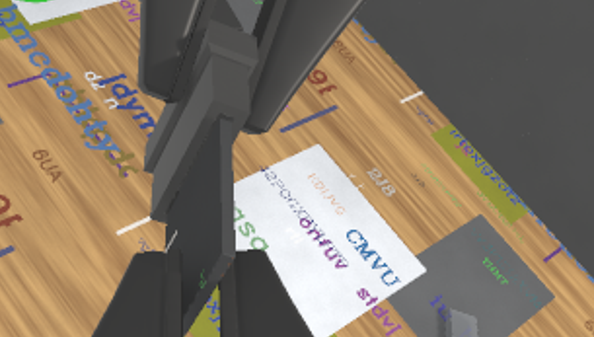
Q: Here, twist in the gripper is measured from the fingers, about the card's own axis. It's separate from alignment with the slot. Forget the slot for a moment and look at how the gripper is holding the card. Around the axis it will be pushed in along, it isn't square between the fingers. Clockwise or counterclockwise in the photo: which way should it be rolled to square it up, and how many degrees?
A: counterclockwise, 24 degrees
